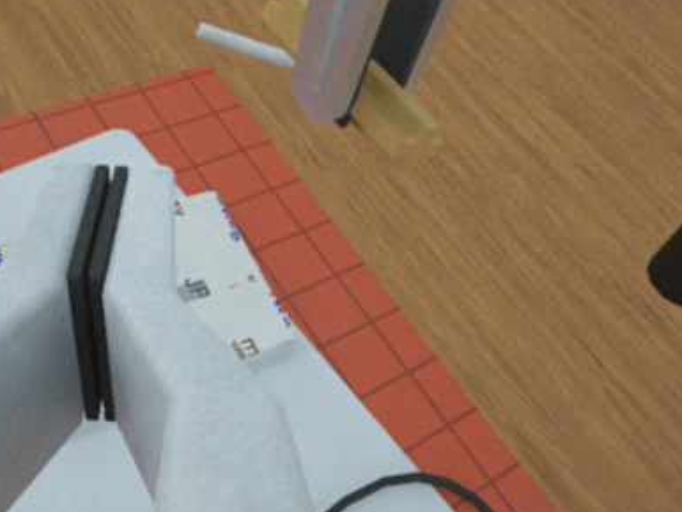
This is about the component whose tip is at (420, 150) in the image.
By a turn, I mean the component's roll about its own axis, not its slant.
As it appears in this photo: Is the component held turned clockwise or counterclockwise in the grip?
clockwise
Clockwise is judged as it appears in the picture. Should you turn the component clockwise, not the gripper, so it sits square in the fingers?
no
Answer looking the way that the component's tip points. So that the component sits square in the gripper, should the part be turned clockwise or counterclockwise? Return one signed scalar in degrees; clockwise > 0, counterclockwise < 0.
17
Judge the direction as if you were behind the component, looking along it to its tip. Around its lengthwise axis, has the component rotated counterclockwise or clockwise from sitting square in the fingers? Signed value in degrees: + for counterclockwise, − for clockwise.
17
